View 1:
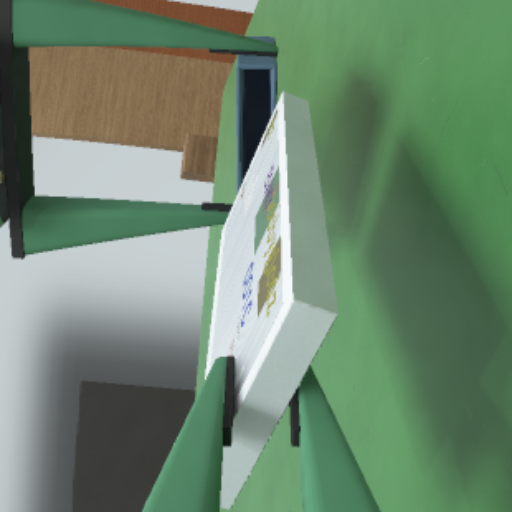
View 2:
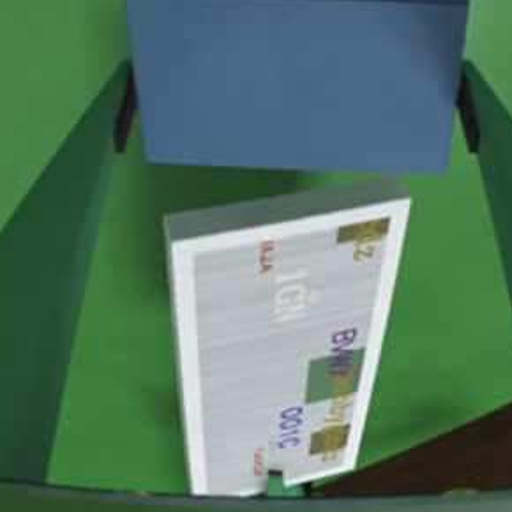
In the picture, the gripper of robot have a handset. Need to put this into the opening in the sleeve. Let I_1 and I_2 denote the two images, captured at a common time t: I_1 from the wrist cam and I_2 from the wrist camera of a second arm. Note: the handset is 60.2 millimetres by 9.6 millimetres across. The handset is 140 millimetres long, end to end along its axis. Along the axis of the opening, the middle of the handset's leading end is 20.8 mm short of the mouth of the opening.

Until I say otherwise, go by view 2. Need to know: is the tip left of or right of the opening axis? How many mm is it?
1.5 mm left

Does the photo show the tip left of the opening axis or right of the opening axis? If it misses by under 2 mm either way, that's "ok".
ok

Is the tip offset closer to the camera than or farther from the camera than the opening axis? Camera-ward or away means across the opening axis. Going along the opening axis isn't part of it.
farther

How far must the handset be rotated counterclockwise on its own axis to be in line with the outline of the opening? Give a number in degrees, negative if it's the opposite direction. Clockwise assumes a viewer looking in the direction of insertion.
22

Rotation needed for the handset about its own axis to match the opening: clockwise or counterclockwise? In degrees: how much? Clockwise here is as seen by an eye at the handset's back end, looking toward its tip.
22° counterclockwise

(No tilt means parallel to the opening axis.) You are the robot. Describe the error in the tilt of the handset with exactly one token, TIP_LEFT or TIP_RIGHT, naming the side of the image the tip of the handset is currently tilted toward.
TIP_RIGHT

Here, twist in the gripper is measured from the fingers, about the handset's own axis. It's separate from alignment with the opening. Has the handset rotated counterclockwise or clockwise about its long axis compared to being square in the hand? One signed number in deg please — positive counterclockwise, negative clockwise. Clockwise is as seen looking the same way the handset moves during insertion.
-22
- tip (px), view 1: (263, 167)
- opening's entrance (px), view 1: (256, 146)
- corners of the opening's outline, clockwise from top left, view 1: (242, 70), (271, 70), (269, 218), (242, 218)
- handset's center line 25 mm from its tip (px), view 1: (262, 195)
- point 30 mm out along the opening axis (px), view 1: (255, 171)
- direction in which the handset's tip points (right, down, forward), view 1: [-0.01, -0.62, 0.79]
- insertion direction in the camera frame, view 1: [-0.02, -0.58, 0.82]
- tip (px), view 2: (290, 206)
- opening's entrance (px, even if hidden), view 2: (296, 147)
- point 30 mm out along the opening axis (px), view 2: (296, 241)
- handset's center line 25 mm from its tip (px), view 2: (285, 275)
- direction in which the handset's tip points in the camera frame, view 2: [0.05, -0.83, -0.56]
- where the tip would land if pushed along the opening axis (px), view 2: (289, 140)
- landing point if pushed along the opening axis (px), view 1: (263, 150)
